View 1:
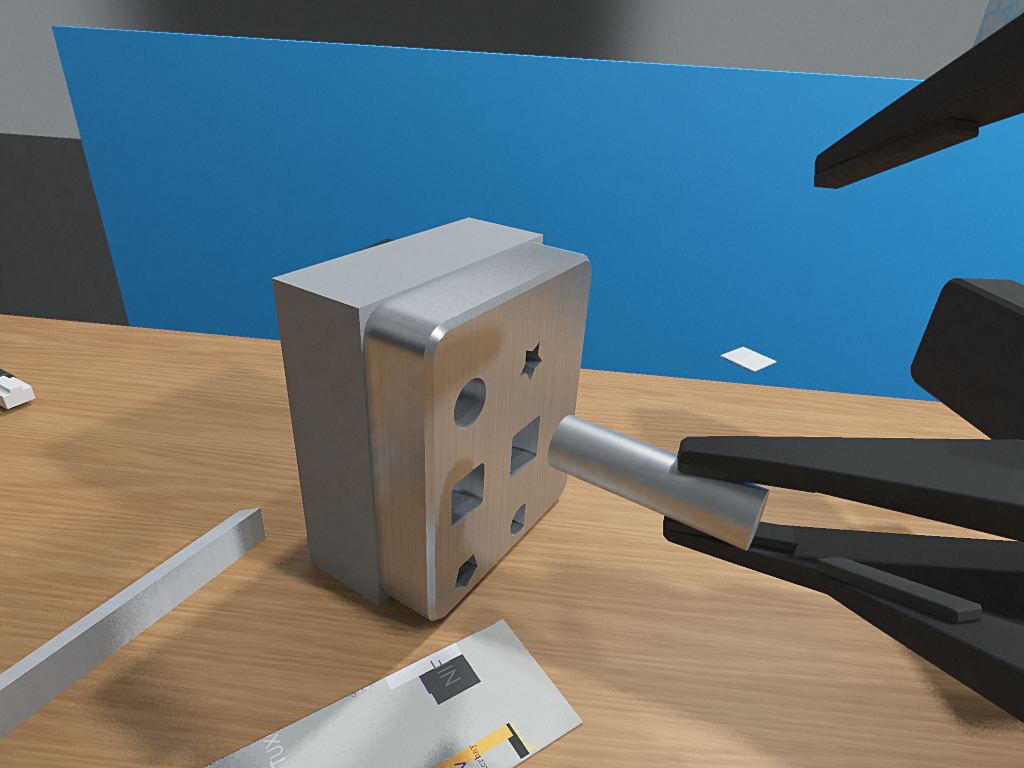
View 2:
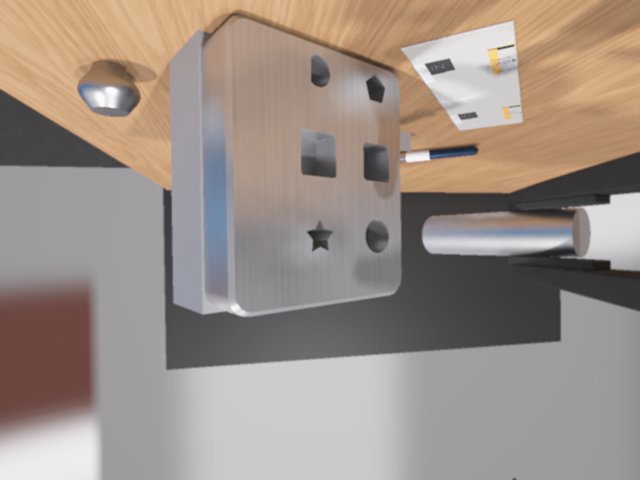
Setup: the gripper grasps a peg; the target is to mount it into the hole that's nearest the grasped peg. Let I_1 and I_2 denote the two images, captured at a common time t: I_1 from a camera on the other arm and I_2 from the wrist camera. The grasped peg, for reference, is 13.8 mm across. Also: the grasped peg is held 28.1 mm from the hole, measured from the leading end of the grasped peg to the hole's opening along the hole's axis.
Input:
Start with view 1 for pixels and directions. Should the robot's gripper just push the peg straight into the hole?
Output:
Yes. It's lined up and straight, so slide it straight in.
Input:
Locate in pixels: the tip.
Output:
(561, 441)
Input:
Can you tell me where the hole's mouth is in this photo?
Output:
(470, 403)
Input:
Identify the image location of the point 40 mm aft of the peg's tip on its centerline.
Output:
(722, 505)
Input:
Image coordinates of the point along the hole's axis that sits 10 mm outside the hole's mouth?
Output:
(501, 415)
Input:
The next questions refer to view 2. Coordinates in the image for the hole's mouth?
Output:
(377, 236)
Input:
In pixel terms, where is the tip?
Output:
(433, 234)
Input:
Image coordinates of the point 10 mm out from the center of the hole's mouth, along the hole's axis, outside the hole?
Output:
(395, 235)
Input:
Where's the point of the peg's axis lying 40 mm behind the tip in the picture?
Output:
(551, 232)
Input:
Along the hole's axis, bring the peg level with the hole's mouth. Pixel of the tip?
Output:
(377, 235)
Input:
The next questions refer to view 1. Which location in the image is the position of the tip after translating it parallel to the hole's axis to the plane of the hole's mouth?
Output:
(470, 404)
